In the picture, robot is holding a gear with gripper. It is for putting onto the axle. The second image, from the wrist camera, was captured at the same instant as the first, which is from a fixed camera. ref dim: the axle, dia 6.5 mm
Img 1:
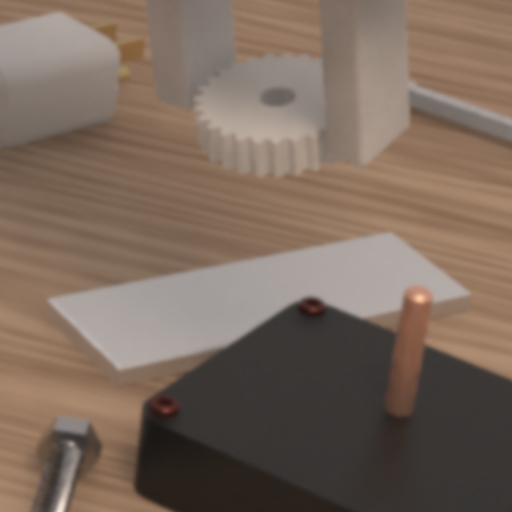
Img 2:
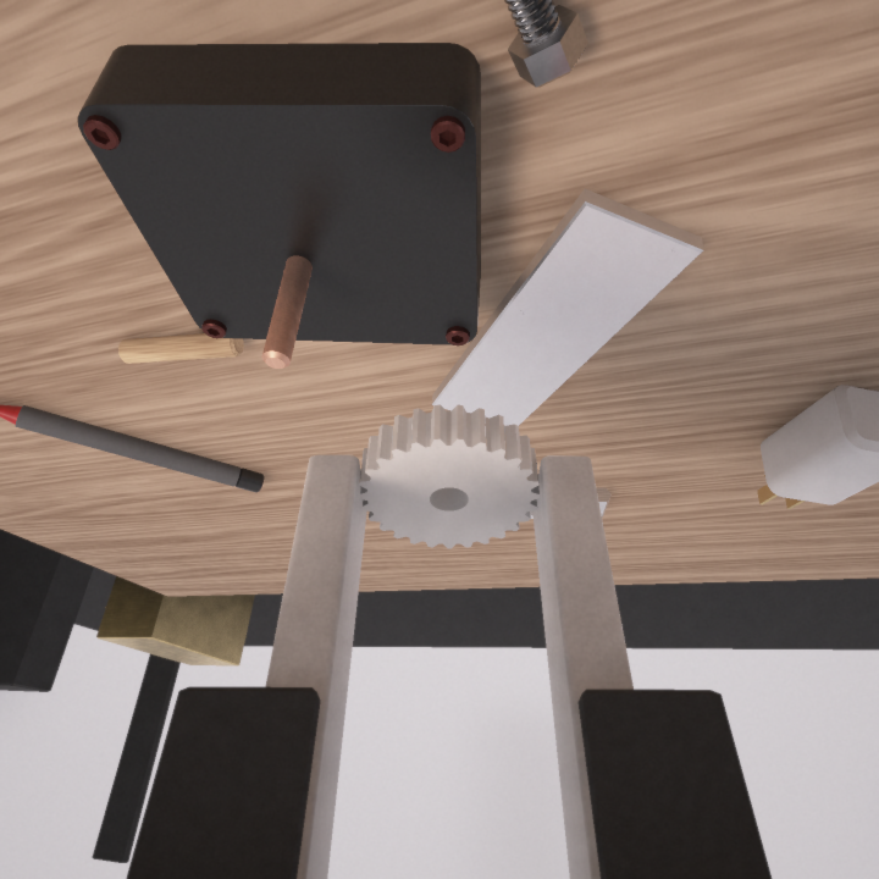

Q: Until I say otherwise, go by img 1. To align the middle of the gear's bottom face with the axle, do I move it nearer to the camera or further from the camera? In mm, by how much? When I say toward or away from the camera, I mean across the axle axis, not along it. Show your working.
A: Img 1: leading end at [279, 130], axle at [419, 290]
Img 2: leading end at [449, 466], axle at [275, 363]
Let g be the gap along the axis, d the offset away from img 1's camera, and s the offset to the right in img 1
s ≈ -35.9 mm
In img 1 it looks 29.6 mm out along the axis: 0.89 g + 0.46 d + 0.02 s = 29.6
In img 2 it looks 39.4 mm across the axis (right is positive): 0.77 d - 0.64 s = 39.4
Solving: g = 23.0 mm, d = 21.3 mm
Answer: nearer, 21.3 mm
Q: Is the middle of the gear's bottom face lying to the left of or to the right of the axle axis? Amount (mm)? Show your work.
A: Leading end at [279, 130], axle at [419, 290]
Gap along the axis ≈ 22.9 mm
Pushed straight on, it lands at [267, 222]
Its miss has a component of 161.0 px to the left
Scale that way ≈ 4.49 px/mm
Offset = 161.0 / 4.49 = 35.9 mm
Answer: left, 35.9 mm
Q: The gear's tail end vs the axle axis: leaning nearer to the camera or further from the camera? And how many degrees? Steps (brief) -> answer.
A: If it were straight, the gear would be seen about 66° from end-on
It's seen about 57° from end-on
Its tail end leans 66 - 57 = 9° nearer to the camera, so its leading end points further from the camera
Answer: nearer, 9°
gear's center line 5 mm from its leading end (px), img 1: [278, 111]
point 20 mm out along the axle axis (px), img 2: [256, 438]
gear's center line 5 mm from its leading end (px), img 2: [449, 484]
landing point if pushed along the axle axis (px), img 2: [456, 377]
